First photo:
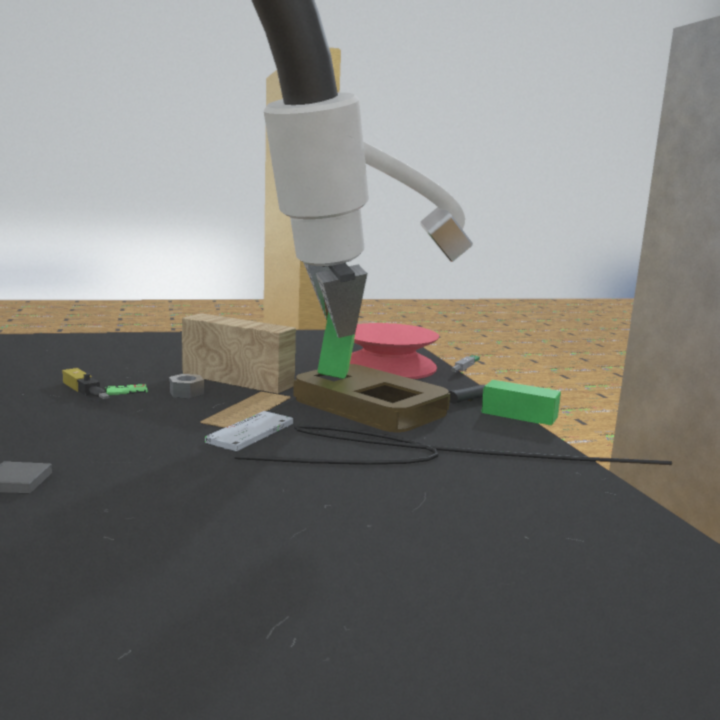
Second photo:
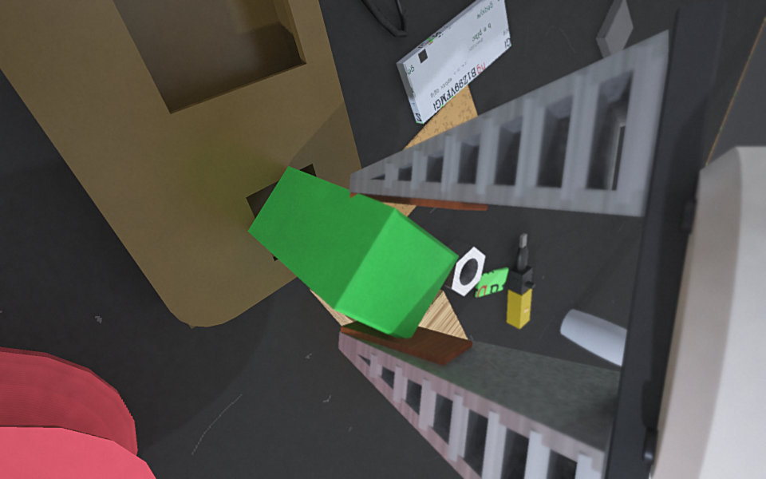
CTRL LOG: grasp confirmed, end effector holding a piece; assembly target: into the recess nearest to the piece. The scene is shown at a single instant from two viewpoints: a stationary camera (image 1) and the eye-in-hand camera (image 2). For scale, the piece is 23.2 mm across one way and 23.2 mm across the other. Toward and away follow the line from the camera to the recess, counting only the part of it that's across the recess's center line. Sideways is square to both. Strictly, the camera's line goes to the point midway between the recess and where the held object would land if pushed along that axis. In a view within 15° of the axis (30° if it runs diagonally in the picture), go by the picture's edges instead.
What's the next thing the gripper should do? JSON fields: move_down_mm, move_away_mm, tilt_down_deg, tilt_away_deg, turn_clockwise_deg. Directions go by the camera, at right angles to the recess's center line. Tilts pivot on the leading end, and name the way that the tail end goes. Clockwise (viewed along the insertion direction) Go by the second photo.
{"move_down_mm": -0.3, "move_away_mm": -0.3, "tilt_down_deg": -2, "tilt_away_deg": 8, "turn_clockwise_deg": 34}
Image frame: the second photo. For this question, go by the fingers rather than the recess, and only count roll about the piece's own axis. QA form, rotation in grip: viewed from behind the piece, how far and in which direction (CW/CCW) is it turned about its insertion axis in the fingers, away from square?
26.8° CW
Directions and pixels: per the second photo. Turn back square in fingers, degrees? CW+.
-26.8°
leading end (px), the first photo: [332, 373]
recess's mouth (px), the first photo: [333, 375]
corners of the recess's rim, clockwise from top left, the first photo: [312, 375], [332, 370], [353, 376], [333, 381]
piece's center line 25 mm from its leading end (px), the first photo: [338, 345]
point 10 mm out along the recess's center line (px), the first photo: [333, 364]
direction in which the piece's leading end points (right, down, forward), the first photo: [-0.19, 0.95, 0.23]
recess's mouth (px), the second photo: [293, 212]
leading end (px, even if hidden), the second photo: [297, 215]
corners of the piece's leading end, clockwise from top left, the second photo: [288, 169], [338, 203], [305, 257], [250, 229]
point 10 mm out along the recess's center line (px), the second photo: [309, 221]
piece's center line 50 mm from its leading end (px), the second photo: [381, 268]
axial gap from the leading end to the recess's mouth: 2.2 mm
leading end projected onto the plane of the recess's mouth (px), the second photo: [293, 213]
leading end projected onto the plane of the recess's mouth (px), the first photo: [332, 375]
